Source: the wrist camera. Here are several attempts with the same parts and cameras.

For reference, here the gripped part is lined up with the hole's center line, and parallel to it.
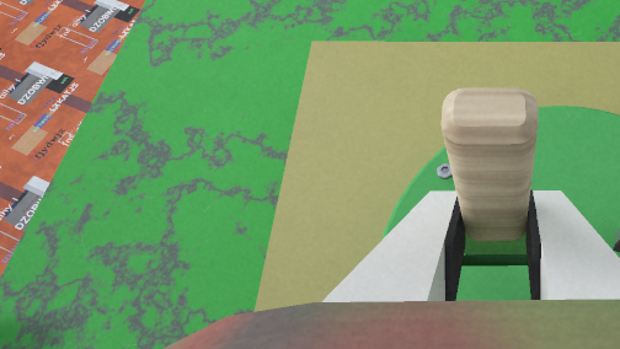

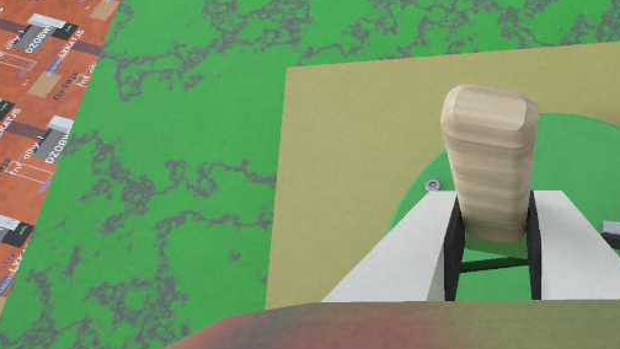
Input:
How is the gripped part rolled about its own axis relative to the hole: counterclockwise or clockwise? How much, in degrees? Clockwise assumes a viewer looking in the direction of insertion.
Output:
16° clockwise
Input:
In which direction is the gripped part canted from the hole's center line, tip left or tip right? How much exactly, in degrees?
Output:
1° right
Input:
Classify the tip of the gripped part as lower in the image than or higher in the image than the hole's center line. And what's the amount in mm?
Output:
1.2 mm lower
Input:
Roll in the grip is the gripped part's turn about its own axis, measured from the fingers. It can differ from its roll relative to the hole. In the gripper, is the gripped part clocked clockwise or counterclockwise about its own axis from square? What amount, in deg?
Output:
10° clockwise
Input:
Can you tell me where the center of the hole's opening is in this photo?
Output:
(490, 264)
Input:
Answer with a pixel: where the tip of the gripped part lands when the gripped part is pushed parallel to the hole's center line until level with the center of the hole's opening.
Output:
(496, 268)

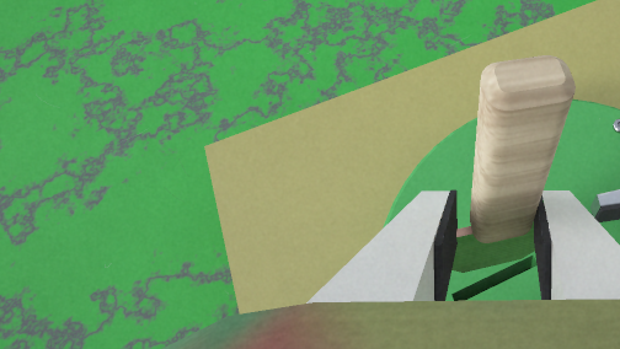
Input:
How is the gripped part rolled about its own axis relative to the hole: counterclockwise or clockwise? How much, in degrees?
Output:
11° clockwise
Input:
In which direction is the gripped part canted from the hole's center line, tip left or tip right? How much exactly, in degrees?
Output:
5° left
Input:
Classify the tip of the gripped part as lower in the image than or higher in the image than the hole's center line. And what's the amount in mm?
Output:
1.8 mm higher
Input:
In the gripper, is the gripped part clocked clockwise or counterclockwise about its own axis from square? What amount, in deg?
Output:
14° counterclockwise
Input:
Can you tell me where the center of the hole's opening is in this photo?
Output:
(495, 279)
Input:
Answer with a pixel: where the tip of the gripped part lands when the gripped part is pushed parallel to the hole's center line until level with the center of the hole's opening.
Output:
(493, 273)

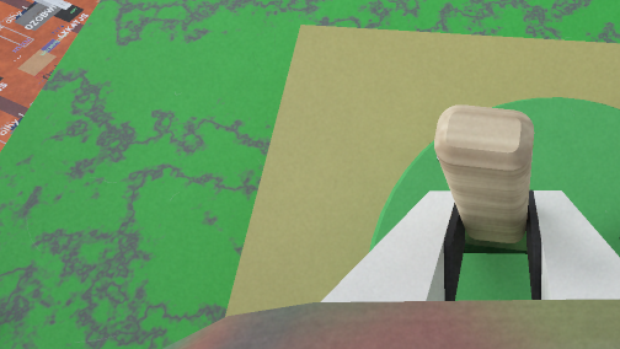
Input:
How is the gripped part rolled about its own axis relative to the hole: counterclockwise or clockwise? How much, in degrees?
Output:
7° clockwise
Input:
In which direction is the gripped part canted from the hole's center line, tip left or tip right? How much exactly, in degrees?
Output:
4° right
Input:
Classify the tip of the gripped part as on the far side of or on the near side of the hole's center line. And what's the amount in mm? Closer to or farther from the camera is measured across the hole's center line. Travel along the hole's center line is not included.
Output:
0.1 mm to the far side
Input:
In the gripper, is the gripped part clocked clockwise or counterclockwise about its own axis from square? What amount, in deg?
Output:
7° clockwise
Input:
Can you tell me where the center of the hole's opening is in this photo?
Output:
(499, 247)
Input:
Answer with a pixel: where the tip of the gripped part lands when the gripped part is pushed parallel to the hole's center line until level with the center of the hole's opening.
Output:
(499, 247)

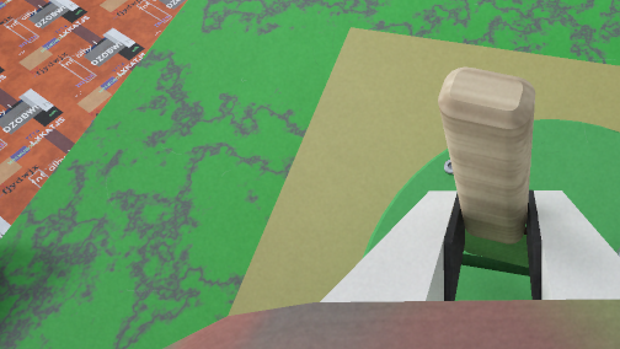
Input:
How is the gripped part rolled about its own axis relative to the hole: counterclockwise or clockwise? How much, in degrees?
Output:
4° clockwise
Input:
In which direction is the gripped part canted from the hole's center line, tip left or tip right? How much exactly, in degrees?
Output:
1° right
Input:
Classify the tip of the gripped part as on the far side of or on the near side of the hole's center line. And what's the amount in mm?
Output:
0.5 mm to the near side
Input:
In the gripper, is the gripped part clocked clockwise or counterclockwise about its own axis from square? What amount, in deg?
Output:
14° clockwise
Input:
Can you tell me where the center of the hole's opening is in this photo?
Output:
(488, 263)
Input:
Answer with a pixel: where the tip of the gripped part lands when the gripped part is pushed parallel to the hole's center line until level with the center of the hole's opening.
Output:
(498, 264)

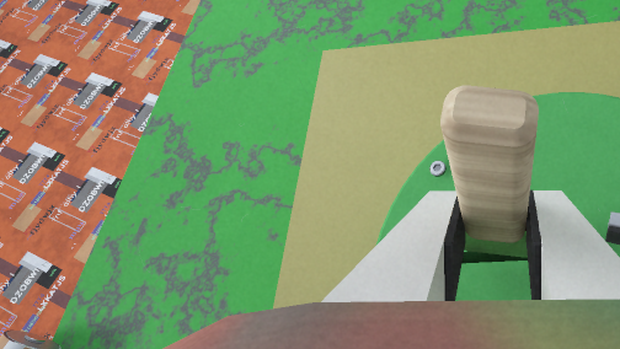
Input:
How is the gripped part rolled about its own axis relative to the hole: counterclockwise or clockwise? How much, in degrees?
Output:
7° clockwise
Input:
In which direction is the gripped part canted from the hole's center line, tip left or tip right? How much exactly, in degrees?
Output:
10° left
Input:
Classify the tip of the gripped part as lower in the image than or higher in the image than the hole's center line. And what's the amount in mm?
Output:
0.1 mm higher
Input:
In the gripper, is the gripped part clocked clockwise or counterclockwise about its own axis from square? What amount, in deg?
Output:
7° clockwise
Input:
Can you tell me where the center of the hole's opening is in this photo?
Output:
(489, 256)
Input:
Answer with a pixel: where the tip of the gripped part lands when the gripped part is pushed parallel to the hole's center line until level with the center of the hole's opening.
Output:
(499, 255)

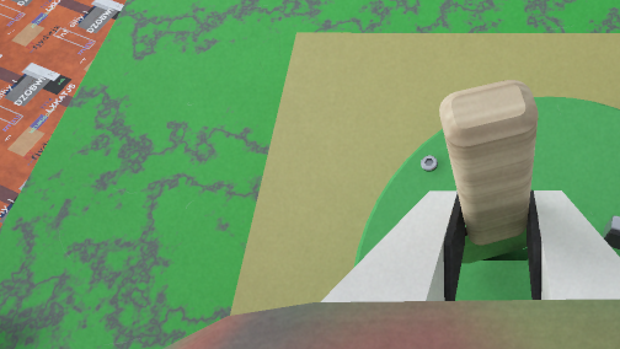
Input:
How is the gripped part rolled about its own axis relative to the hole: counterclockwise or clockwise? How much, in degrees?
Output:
15° counterclockwise
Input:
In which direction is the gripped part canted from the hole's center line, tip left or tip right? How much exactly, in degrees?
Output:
0°
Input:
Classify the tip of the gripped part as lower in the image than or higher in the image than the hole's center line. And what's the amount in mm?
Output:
0.3 mm lower
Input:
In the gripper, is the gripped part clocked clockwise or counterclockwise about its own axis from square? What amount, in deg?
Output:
15° counterclockwise
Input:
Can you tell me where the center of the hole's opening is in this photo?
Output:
(482, 254)
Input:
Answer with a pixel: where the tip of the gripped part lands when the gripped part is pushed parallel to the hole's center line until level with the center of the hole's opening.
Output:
(498, 255)

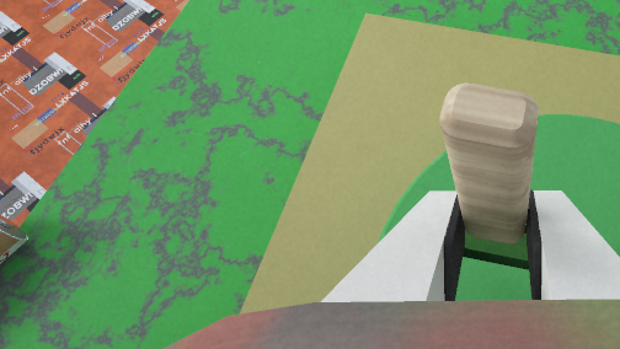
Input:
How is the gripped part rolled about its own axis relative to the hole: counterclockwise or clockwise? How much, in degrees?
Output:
0°
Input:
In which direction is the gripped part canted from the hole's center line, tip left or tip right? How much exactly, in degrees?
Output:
0°
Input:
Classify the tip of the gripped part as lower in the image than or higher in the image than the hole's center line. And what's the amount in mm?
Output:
0.5 mm lower
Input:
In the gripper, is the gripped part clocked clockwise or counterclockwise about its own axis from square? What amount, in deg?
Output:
12° clockwise
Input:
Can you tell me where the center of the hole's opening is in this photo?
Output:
(497, 257)
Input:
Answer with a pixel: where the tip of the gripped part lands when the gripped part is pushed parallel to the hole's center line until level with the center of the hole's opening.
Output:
(498, 259)
